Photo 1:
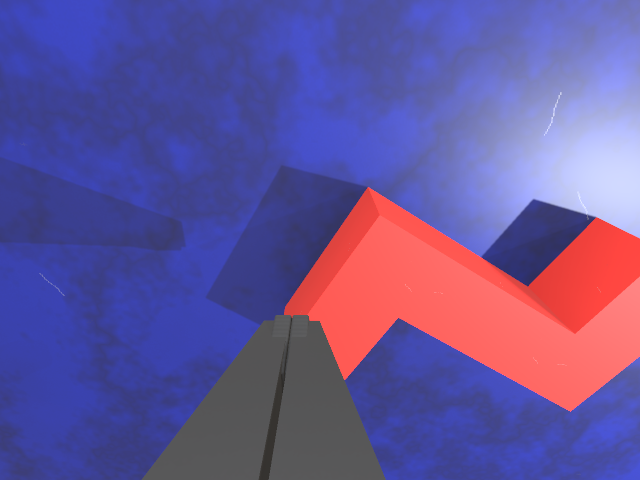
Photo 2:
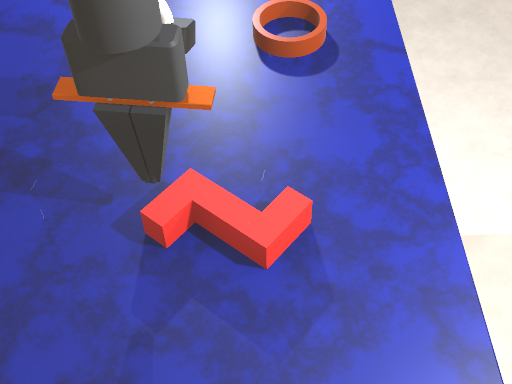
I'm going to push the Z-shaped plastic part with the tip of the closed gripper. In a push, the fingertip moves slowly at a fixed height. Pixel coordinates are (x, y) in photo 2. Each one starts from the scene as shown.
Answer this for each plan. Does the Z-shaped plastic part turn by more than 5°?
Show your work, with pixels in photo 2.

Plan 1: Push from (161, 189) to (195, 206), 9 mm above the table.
Center of mass: (227, 217)
The line of the push goes through the center of mass.
That leaves almost no lever to turn it.
Answer: No

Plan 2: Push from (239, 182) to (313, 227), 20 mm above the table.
Center of mass: (227, 217)
Looking along the push, its line passes 39 mm left of the center of mass.
Pushing on the left turns it clockwise.
Answer: Yes
